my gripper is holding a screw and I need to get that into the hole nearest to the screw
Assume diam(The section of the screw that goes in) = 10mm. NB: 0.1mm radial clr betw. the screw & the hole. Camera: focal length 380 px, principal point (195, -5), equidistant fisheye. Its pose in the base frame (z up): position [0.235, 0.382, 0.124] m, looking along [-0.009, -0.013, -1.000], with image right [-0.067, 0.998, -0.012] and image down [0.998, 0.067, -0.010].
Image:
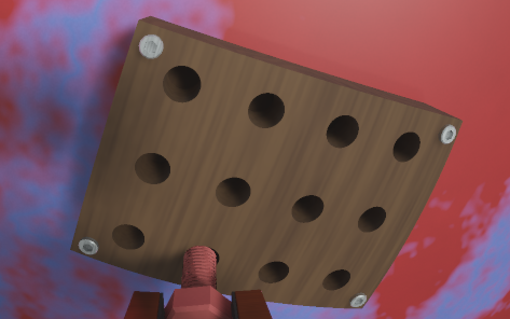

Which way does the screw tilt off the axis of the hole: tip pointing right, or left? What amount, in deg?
1° right

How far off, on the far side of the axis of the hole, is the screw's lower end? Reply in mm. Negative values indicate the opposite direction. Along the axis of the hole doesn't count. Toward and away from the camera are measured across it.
-1

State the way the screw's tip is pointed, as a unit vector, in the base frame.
[-0.01, 0.02, -1.00]

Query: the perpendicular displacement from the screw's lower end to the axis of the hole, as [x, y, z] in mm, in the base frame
[1.0, 1.0, 0.0]

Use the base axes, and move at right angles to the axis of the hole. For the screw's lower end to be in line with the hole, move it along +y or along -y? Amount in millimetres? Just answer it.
1 mm +y

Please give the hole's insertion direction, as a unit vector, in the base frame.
[0.00, 0.00, -1.00]

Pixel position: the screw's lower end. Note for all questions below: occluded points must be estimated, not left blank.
(199, 256)

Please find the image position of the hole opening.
(203, 258)

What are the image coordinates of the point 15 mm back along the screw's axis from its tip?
(198, 287)

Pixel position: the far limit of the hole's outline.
(203, 270)

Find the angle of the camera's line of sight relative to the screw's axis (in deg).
39

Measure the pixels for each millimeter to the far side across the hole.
2.3

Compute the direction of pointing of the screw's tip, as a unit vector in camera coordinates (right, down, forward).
[0.03, 0.00, 1.00]

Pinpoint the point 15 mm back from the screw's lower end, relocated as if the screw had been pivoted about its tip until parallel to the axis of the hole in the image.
(199, 287)

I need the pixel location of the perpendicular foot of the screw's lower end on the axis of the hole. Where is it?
(203, 259)

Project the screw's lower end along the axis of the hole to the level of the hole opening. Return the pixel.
(199, 255)
